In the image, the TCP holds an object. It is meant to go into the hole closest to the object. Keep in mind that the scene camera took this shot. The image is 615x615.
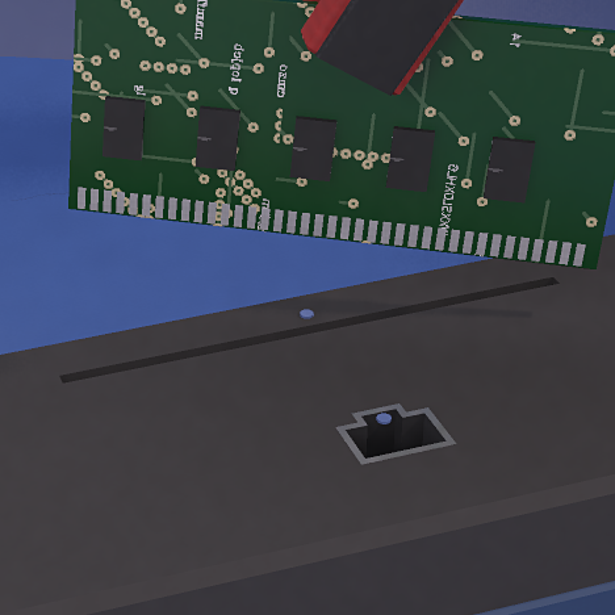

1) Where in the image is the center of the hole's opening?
(316, 328)

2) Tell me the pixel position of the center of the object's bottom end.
(326, 236)

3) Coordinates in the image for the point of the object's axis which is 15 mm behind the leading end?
(337, 145)

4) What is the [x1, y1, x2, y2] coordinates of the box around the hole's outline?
[67, 278, 551, 381]

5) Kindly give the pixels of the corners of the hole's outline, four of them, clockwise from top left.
(67, 373), (545, 278), (551, 285), (71, 381)

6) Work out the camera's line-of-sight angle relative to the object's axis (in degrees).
63

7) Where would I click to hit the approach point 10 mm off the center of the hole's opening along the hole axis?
(317, 271)

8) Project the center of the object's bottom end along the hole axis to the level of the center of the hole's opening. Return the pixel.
(324, 299)

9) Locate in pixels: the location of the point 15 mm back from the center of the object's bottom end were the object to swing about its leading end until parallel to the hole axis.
(329, 148)

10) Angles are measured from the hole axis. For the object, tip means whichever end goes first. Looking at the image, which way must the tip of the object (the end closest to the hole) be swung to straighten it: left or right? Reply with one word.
right

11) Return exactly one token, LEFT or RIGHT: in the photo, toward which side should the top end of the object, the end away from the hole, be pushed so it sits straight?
LEFT

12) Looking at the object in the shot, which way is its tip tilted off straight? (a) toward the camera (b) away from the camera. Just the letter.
a

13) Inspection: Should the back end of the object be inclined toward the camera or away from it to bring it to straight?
The back end should be inclined 3° toward the camera.

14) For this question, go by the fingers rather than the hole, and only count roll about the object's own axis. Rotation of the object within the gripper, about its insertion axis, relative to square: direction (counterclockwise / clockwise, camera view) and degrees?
clockwise, 13°

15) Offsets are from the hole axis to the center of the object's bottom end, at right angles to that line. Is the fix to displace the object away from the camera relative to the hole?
No

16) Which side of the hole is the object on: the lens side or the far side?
the far side

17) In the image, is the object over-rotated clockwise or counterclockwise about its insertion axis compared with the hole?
clockwise
